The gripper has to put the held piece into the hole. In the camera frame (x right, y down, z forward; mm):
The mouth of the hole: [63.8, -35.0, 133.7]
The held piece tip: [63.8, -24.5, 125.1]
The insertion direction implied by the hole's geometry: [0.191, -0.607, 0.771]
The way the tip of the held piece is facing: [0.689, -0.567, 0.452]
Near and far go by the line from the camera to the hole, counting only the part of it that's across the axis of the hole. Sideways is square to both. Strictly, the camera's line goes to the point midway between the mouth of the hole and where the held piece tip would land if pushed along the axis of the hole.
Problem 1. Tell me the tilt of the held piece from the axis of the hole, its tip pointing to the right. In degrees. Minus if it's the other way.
+32.6
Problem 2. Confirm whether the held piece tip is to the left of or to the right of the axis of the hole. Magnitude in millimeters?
0 mm
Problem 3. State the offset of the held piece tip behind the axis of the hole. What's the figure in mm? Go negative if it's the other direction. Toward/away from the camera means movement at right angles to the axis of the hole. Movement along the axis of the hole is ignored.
+4
